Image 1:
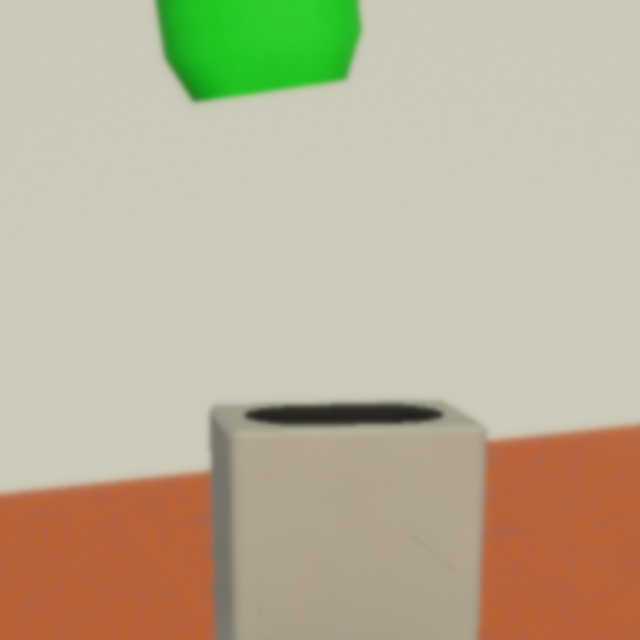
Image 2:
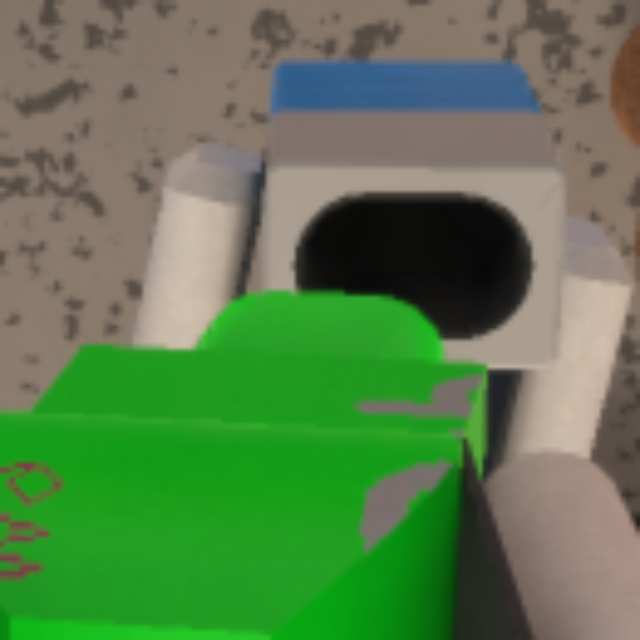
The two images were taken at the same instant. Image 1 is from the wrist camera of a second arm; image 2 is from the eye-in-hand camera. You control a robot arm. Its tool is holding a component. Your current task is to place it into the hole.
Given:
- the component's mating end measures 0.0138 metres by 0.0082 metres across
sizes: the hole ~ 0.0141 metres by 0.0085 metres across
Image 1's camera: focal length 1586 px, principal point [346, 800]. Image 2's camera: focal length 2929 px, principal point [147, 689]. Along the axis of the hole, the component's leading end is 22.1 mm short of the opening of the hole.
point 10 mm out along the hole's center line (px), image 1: [345, 274]
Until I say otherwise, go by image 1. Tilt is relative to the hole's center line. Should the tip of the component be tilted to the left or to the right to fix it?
The tip should be tilted to the left.
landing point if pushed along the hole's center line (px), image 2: [328, 263]
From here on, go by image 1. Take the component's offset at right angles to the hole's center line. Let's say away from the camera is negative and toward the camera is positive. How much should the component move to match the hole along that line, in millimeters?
-1 mm
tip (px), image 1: [269, 90]
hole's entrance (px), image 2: [413, 266]
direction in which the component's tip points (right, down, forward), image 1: [0.13, 0.89, 0.43]
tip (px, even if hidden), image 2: [330, 350]
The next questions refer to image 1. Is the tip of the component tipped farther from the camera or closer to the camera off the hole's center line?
farther
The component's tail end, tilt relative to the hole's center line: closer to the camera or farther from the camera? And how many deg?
3.2° closer
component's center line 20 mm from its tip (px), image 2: [274, 458]
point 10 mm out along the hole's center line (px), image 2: [418, 303]
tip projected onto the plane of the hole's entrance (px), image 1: [272, 415]
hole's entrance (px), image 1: [344, 414]
